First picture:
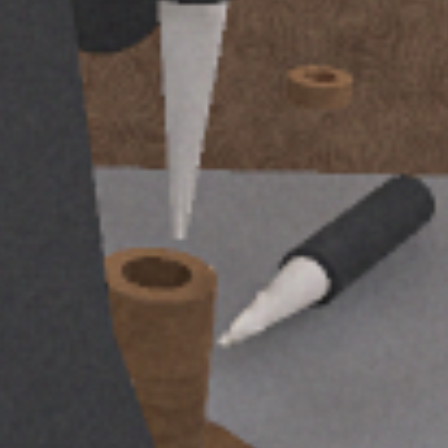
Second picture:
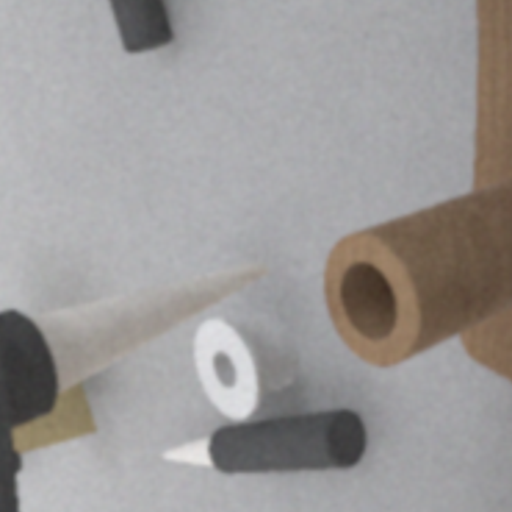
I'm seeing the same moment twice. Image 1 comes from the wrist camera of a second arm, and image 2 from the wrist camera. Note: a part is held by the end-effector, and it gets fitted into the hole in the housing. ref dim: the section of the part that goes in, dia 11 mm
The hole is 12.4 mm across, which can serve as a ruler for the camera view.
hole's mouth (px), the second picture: x=368, y=301
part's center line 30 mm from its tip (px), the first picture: x=189, y=62
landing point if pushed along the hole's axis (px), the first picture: x=174, y=305
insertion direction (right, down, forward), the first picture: [0.01, 0.93, 0.36]
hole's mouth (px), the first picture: x=156, y=272
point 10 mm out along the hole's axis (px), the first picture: x=160, y=221
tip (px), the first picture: x=179, y=236
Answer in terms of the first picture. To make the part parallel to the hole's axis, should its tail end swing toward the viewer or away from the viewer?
toward
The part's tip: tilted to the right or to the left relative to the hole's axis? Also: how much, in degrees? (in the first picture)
right, 1°
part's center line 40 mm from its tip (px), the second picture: x=40, y=356
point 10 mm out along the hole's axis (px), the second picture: x=323, y=319
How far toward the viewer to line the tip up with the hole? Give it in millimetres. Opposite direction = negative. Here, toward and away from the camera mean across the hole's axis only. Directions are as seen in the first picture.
-11
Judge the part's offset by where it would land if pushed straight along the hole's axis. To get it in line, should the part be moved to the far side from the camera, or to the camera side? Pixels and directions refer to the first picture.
To the far side from the camera, 11 mm.
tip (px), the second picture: x=263, y=267
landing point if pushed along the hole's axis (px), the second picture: x=322, y=247
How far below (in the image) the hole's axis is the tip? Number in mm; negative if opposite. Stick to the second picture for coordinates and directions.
-10
